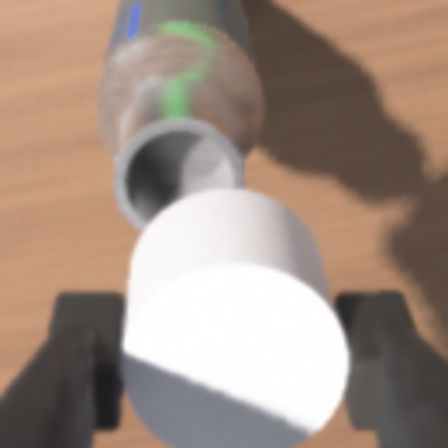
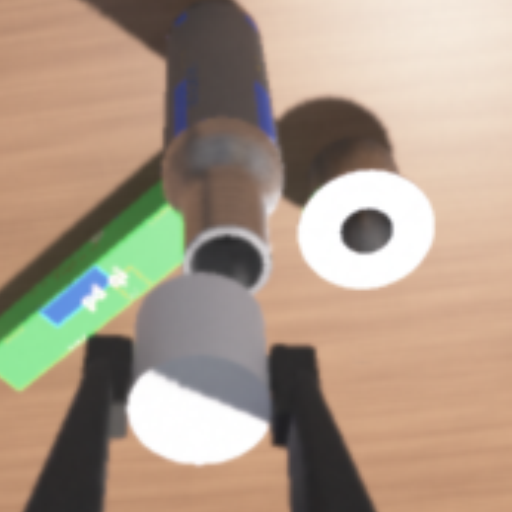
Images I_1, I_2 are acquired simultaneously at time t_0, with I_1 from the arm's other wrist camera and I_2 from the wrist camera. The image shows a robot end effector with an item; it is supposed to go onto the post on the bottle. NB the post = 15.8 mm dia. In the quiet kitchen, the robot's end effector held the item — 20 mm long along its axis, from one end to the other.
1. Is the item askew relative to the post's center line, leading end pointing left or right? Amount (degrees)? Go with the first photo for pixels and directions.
0 degrees

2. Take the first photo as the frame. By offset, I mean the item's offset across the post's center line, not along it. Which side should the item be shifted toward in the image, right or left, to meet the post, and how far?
Left, 4.9 mm

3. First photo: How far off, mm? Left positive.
-4.9 mm

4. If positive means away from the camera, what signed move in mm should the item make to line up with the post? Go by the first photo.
-3.2 mm

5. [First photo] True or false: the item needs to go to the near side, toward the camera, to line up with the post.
True

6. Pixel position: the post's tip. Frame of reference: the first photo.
(179,182)

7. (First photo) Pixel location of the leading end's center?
(227,278)

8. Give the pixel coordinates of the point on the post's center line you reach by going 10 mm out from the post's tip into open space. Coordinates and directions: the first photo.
(179,212)

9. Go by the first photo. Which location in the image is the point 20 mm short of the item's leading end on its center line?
(234,367)

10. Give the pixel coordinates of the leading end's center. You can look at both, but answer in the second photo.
(199,325)

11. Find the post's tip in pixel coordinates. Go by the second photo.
(226,266)

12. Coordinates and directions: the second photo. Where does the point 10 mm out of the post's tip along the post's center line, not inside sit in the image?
(228,299)

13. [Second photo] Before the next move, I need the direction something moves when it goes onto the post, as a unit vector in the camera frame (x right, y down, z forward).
[0.07, -0.58, 0.81]

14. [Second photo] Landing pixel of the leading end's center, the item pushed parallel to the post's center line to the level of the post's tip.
(199,250)

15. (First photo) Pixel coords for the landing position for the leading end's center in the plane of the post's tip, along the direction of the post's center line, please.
(221,206)

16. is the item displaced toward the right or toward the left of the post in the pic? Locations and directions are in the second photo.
toward the left

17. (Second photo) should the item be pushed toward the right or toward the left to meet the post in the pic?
toward the right
